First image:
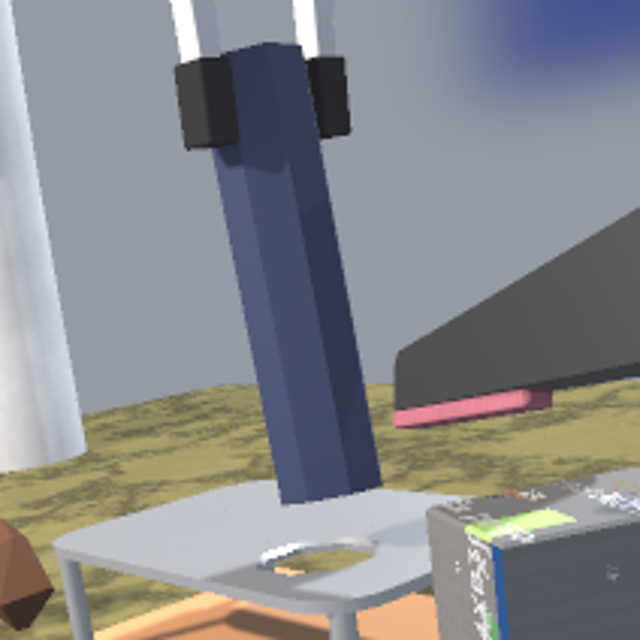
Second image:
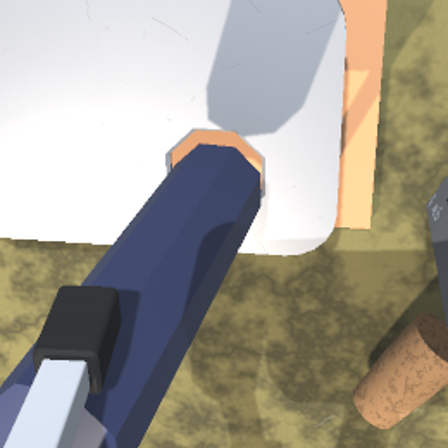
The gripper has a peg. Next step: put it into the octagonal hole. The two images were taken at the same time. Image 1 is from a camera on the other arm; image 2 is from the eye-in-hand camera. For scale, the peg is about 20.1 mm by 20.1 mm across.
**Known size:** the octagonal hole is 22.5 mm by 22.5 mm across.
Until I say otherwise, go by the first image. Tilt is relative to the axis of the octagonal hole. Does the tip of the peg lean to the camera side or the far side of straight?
It leans to the camera side, by 8°.
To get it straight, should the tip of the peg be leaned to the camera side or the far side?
Lean it 8° to the far side.
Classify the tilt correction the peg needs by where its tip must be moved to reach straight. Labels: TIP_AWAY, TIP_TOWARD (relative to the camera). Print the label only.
TIP_AWAY
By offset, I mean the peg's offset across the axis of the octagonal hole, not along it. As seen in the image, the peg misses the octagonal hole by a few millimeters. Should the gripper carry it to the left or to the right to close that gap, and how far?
To the left, 4.4 mm
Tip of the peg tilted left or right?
Right
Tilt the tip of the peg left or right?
Left
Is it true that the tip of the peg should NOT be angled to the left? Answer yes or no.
no
